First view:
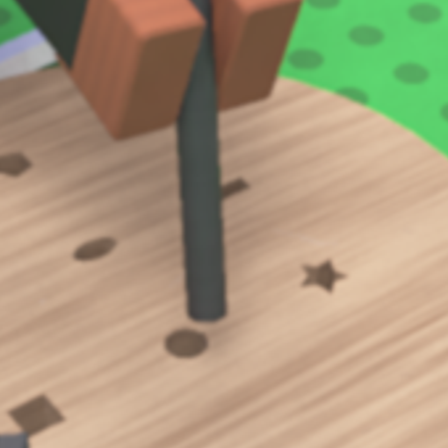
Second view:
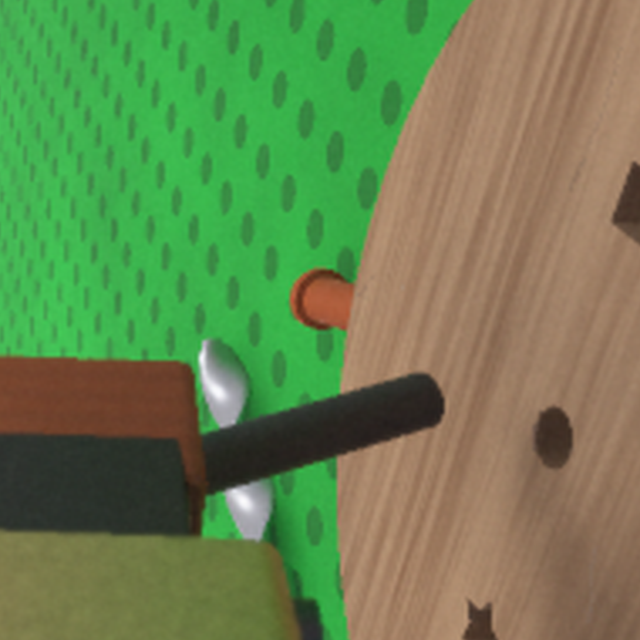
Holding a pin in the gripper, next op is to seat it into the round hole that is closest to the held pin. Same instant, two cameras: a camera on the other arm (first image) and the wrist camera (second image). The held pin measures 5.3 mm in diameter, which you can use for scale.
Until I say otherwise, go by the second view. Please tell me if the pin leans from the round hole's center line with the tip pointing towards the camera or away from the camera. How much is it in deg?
9° away
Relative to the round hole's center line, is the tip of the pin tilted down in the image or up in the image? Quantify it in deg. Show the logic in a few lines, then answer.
Tip at (426, 398)
20 mm back along its center line: (245, 452)
If it were straight, that would be at (223, 397)
The difference has a component of 54.8 px down in the image
At about 11.35 px/mm, that's 54.8 / 11.35 = 4.8 mm
Its tail end leans asin(4.8 / 20) = 14° that way, so its tip points up in the image
So: 14° up
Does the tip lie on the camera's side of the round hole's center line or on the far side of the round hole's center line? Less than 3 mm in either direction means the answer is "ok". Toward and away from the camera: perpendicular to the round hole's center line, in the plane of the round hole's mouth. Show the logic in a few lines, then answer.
The second view: tip at (426, 398), round hole at (552, 438)
The first view: tip at (207, 314), round hole at (185, 342)
Let g be the gap along the axis, d the offset away from the second view's camera, and s the offset downward in the second view
s ≈ -3.6 mm
In the second view it looks 10.9 mm out along the axis: 0.83 g + 0.55 d + 0.01 s = 10.9
In the first view it looks 2.8 mm across the axis (right is positive): 0.92 d + 0.4 s = 2.8
Solving: g = 10.1 mm, d = 4.6 mm
So: Far side
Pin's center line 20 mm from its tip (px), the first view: (199, 172)
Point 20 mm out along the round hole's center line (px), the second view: (350, 438)
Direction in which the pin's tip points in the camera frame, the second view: [0.89, -0.24, 0.39]
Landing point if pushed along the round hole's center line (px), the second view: (524, 399)
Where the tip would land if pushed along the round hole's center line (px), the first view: (206, 369)
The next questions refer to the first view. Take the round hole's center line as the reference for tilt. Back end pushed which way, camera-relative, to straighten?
Toward the camera.
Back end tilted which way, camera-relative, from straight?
Away from the camera.
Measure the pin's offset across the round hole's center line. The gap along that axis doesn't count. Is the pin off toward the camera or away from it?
toward
